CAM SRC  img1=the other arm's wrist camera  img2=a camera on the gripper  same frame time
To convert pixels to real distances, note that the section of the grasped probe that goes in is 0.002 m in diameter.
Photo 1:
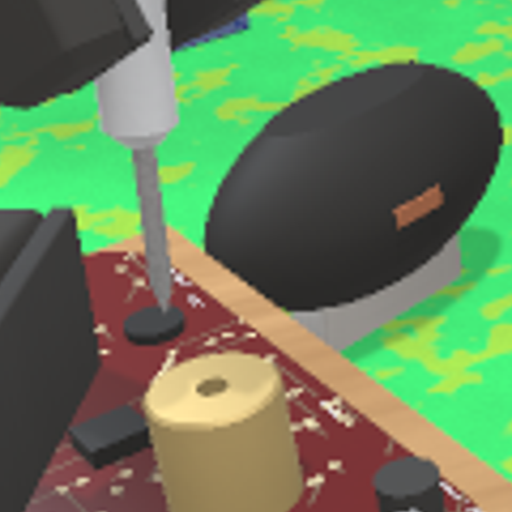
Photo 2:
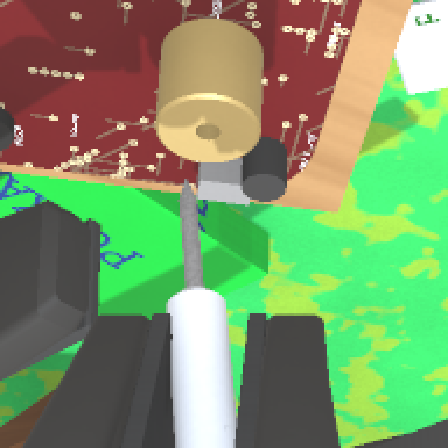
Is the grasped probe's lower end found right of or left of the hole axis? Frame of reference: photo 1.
left
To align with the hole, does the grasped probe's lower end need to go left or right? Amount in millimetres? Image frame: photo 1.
2.5 mm right
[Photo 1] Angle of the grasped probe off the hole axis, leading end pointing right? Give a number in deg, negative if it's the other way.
-5
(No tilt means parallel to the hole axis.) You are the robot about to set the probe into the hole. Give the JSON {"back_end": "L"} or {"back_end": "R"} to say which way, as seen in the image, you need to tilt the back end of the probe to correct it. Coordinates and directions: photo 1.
{"back_end": "L"}
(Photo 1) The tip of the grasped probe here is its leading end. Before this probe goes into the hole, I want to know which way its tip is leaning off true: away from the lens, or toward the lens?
Toward the lens
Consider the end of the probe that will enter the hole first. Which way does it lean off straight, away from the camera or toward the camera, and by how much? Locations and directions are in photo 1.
Toward the camera, 5°
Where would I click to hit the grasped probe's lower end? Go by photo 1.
(165, 312)
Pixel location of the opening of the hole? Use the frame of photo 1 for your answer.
(212, 387)
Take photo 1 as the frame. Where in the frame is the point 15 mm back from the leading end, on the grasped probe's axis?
(143, 152)
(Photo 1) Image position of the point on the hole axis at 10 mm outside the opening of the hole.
(190, 292)
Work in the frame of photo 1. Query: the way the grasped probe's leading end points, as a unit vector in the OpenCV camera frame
[0.01, 0.92, 0.40]
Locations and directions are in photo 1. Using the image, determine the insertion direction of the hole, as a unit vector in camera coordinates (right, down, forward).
[0.06, 0.87, 0.49]
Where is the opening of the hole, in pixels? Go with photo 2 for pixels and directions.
(208, 131)
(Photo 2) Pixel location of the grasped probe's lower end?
(186, 179)
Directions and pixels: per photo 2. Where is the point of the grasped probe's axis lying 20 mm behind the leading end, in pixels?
(197, 325)
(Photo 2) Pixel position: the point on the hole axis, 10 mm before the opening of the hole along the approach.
(204, 199)
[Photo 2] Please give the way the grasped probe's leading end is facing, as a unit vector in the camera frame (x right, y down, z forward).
[-0.11, -0.84, 0.53]
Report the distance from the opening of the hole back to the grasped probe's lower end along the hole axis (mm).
8.4
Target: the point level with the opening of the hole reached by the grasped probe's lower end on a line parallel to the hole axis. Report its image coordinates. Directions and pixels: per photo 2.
(189, 123)
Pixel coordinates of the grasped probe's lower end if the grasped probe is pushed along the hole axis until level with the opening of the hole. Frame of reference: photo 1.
(184, 391)
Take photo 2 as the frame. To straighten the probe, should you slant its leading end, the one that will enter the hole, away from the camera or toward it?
toward
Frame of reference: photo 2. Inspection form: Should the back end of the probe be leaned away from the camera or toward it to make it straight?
The back end should be leaned 2° away from the camera.
